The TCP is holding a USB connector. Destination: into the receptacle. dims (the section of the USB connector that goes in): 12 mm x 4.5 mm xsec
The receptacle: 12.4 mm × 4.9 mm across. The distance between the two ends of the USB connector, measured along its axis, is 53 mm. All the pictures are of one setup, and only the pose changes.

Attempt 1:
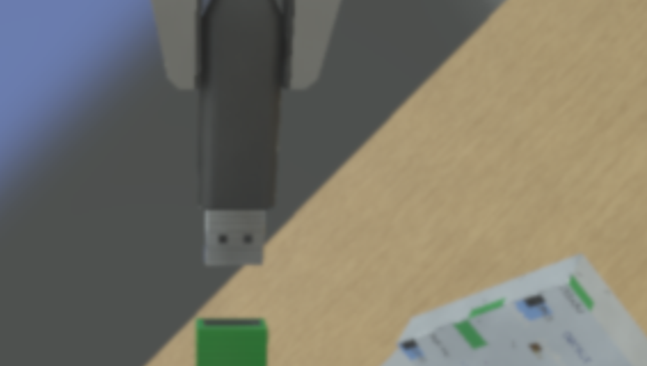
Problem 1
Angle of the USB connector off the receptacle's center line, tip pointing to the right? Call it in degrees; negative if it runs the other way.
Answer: 0
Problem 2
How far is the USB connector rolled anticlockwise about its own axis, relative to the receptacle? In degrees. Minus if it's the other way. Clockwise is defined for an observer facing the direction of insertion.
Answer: 0
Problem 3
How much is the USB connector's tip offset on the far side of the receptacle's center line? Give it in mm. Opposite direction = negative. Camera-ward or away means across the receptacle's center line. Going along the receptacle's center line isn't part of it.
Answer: 0
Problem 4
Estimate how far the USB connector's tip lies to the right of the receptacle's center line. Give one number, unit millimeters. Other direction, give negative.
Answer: 0
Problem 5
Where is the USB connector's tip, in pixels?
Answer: (233, 263)
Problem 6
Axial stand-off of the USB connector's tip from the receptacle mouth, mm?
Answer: 13 mm

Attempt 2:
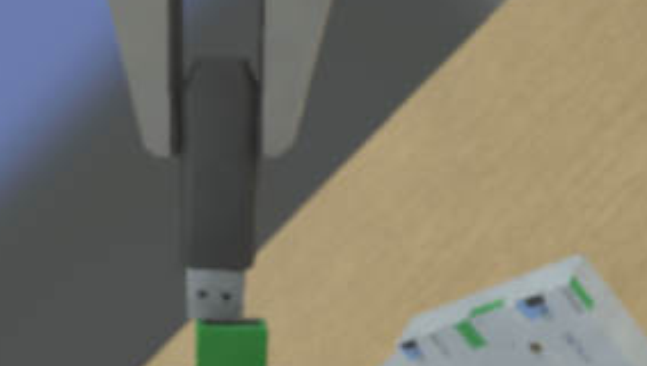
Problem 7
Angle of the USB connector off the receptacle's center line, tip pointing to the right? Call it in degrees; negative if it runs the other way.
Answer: 0
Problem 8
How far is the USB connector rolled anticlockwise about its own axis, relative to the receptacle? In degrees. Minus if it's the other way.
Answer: -13
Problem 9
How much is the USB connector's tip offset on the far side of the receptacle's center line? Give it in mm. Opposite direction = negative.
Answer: 3
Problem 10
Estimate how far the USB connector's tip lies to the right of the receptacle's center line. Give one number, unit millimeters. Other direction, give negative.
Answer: -4
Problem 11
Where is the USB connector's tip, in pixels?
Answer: (215, 316)
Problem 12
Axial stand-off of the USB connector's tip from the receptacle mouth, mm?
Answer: 0 mm

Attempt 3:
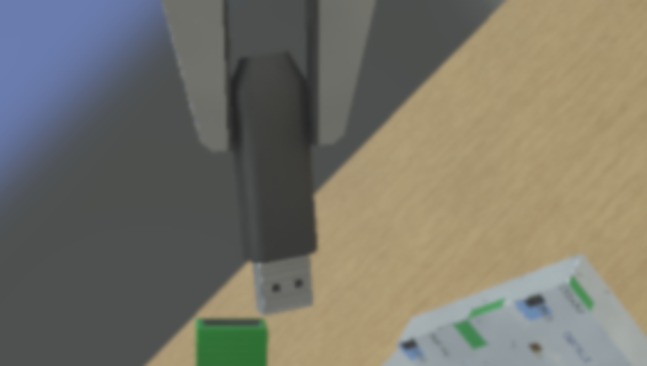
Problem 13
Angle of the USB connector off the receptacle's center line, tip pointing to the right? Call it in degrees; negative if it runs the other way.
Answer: 8
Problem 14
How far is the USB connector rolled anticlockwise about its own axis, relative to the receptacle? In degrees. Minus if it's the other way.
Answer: 17
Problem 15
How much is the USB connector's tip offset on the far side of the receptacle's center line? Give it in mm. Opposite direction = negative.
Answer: 9
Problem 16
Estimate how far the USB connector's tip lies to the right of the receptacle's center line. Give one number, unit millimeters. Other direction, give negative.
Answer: 12
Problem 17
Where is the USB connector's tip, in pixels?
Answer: (285, 308)
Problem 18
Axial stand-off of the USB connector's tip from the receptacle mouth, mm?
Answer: 1 mm
